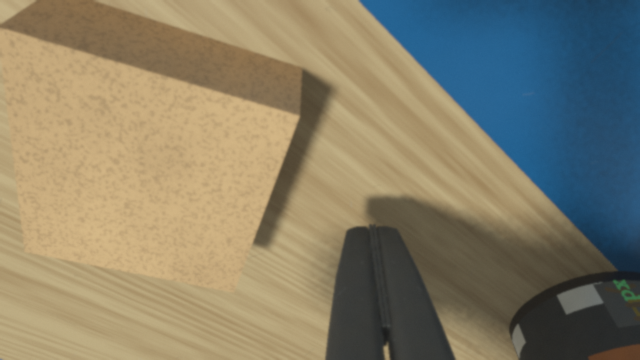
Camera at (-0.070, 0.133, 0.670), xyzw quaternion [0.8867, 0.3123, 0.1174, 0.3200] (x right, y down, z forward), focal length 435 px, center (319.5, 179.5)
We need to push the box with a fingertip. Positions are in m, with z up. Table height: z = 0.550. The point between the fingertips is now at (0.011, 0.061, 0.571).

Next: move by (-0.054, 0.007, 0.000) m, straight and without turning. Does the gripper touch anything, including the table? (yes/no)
yes

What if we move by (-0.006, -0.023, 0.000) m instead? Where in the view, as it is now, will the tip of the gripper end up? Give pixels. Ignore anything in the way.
(313, 261)
